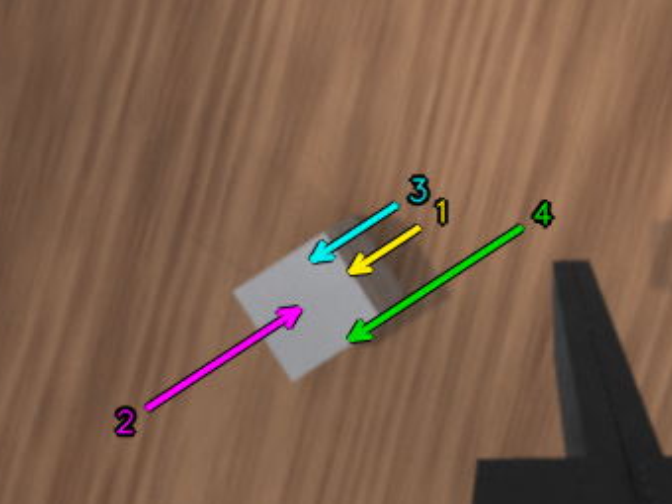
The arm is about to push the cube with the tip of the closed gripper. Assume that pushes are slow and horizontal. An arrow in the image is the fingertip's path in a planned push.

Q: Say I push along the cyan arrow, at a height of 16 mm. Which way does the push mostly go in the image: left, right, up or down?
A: left

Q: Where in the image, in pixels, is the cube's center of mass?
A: (326, 291)

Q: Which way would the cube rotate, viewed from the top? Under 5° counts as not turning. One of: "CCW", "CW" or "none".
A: CCW
